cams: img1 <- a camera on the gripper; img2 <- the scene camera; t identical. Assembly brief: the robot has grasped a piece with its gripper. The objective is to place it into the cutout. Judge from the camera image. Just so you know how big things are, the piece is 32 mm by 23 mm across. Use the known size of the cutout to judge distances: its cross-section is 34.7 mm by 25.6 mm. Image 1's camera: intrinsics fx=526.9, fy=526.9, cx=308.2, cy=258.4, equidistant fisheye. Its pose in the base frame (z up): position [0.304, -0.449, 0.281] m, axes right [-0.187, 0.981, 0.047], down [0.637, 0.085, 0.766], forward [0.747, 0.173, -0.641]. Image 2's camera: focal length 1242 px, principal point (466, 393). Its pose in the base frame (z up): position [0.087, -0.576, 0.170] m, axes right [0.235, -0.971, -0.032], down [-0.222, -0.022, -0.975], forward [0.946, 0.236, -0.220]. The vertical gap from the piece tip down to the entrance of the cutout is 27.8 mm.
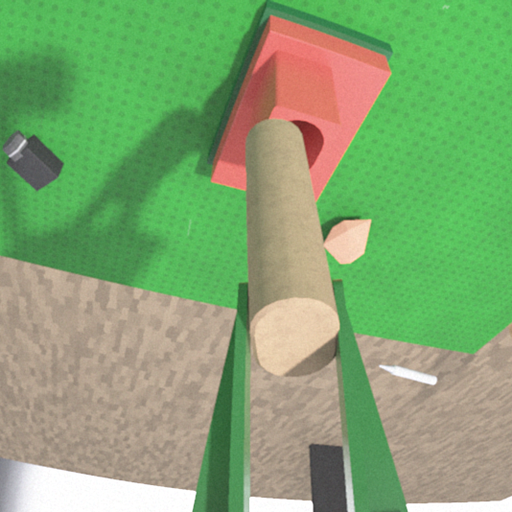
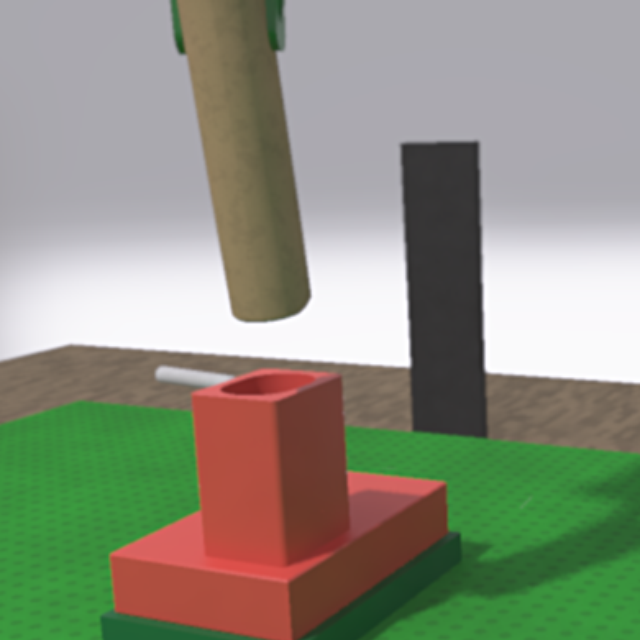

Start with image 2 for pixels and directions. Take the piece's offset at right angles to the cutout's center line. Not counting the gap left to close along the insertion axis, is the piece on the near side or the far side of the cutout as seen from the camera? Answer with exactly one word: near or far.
near
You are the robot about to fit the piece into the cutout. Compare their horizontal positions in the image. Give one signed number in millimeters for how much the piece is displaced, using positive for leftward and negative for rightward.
-2.9 mm
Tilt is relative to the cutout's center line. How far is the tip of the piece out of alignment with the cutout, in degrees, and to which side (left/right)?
5.0 degrees, right
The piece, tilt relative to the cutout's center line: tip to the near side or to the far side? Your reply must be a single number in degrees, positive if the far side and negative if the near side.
7.4
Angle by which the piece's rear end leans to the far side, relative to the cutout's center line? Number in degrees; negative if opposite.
-7.4
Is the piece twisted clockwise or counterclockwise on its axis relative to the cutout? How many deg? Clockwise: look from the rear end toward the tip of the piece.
Counterclockwise, 22.9°
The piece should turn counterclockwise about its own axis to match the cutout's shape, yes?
No
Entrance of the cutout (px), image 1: (292, 149)
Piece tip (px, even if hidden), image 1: (274, 152)
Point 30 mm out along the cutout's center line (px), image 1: (294, 193)
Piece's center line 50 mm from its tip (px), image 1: (283, 229)
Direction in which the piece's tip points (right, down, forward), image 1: [-0.10, -0.66, 0.74]
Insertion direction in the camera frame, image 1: [-0.05, -0.77, 0.64]
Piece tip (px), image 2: (273, 308)
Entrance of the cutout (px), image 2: (268, 383)
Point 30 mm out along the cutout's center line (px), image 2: (262, 292)
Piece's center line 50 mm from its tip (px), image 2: (246, 143)
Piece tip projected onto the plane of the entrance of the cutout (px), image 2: (279, 397)
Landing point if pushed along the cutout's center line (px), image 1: (275, 113)
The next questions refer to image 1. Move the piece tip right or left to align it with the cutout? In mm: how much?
Right, 7.7 mm
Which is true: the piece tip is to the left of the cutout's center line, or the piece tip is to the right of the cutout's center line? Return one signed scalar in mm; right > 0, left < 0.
-7.7
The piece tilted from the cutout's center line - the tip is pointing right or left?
Left
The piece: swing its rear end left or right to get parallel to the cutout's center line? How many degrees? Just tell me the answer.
Left, 3.2°
